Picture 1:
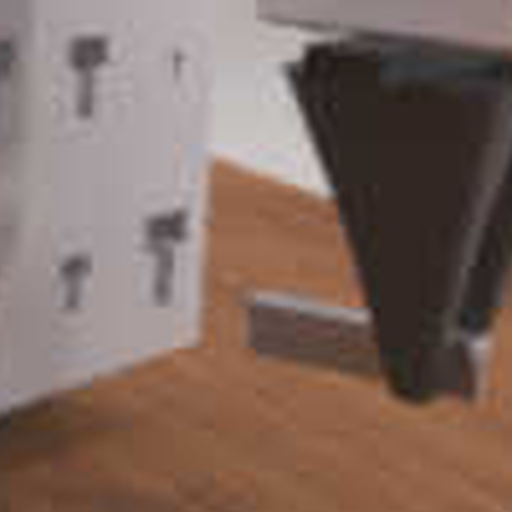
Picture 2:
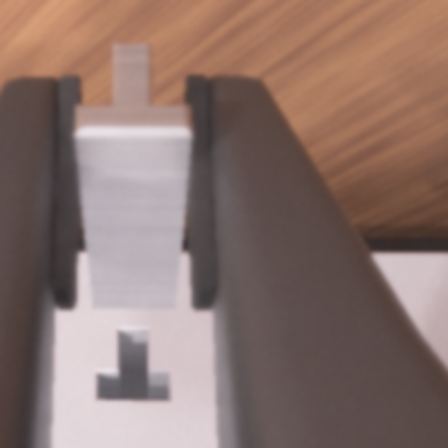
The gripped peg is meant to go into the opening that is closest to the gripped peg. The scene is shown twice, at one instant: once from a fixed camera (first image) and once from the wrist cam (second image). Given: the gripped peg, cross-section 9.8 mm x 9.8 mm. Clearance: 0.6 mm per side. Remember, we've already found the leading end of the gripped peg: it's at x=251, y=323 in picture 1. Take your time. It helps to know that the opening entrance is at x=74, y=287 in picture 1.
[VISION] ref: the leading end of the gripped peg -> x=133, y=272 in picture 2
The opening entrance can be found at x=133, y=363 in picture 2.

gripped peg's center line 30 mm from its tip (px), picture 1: x=423, y=358
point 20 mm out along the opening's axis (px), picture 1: x=177, y=308
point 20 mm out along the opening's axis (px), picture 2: x=133, y=313
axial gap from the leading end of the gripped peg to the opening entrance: 33.7 mm
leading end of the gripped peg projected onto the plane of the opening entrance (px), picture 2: x=134, y=364
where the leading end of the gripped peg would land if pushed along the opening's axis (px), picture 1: x=74, y=286
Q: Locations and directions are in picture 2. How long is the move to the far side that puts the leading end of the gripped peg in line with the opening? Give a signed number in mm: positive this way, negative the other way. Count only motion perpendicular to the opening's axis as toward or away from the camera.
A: 0.1
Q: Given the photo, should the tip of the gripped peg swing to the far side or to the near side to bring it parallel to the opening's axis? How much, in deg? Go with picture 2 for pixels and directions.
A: 0 deg
